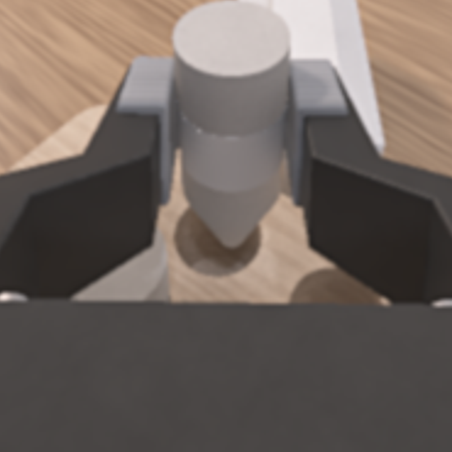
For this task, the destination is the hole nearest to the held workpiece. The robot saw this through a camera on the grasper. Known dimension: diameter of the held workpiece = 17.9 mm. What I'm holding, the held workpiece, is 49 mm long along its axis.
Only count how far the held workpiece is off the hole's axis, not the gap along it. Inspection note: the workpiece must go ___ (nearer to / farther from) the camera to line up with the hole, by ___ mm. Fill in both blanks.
Farther from, 9.0 mm

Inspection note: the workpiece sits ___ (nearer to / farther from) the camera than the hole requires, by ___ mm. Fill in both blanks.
Nearer to, 9.0 mm

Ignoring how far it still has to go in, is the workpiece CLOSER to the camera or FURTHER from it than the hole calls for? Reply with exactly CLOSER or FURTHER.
CLOSER

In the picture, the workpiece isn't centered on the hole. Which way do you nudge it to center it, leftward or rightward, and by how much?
Leftward, 2.8 mm
